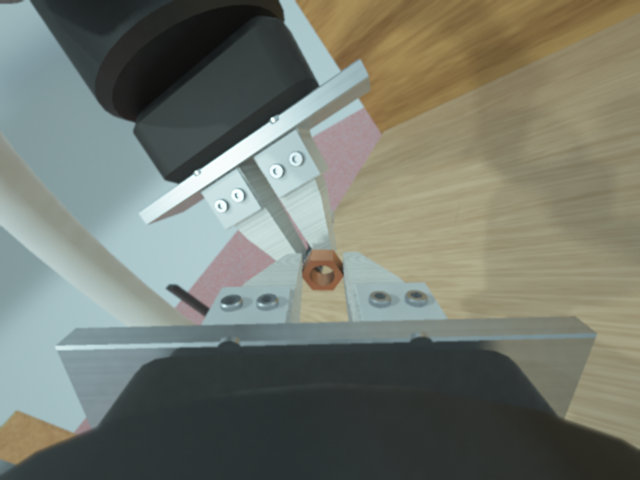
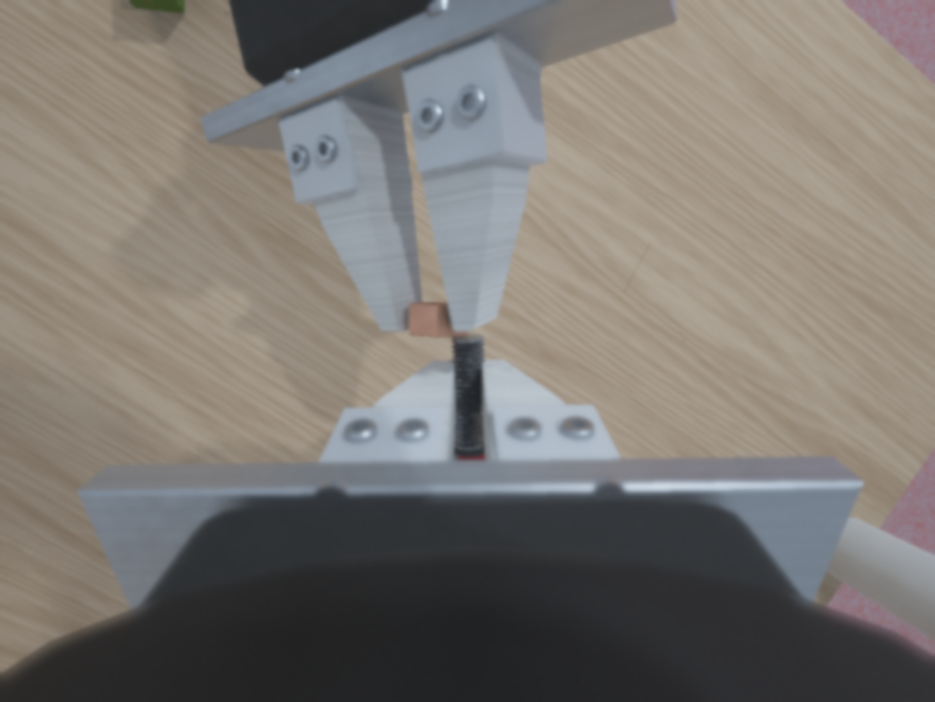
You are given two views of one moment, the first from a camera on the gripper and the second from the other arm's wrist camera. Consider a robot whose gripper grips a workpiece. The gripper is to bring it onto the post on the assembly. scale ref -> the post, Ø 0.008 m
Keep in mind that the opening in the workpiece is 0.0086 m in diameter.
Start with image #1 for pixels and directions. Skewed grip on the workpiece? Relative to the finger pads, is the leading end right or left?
right

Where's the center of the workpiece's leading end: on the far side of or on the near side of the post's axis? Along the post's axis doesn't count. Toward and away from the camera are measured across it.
near side

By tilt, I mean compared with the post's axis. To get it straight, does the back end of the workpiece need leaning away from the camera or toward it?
Toward the camera

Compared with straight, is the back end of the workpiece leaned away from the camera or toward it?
Away from the camera
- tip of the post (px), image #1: (311, 273)
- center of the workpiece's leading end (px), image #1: (323, 264)
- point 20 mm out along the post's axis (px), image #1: (304, 308)
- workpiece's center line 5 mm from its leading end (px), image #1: (322, 272)
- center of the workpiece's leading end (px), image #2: (439, 333)
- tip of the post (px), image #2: (468, 336)
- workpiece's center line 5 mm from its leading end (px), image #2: (439, 311)
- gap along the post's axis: 1.2 mm
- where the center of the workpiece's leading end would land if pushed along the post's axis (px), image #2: (439, 338)
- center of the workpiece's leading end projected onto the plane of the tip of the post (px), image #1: (323, 262)

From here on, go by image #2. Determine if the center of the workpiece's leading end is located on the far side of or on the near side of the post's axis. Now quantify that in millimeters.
1.7 mm to the near side

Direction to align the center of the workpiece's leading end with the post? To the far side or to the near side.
far side
